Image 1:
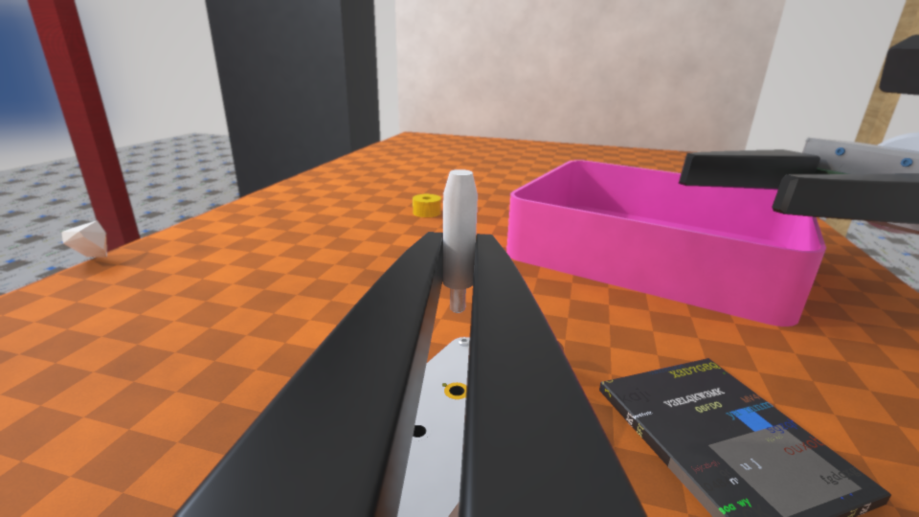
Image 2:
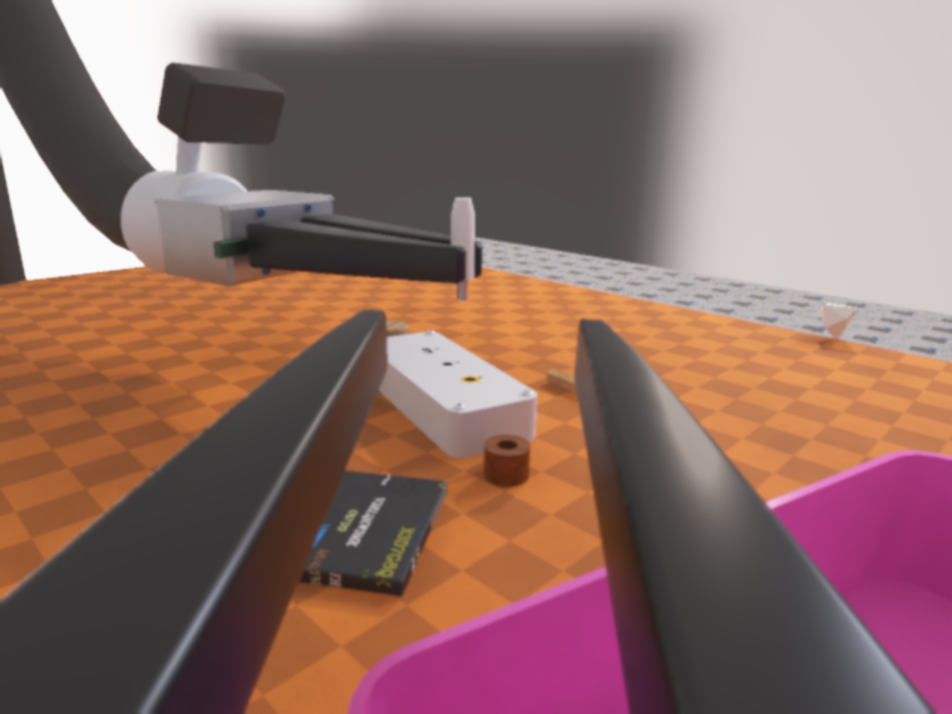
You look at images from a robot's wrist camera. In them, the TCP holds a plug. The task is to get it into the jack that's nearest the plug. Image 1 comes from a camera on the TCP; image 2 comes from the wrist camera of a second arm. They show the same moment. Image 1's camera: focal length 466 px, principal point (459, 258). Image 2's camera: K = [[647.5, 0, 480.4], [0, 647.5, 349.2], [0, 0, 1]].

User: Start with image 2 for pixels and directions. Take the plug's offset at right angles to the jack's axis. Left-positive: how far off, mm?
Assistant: 4.3 mm

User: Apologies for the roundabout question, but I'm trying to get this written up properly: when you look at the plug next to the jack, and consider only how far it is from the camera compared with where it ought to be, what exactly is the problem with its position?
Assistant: It's too far from the camera

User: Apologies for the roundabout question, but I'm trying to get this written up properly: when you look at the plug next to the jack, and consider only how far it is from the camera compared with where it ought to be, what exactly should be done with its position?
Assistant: Move it closer to the camera
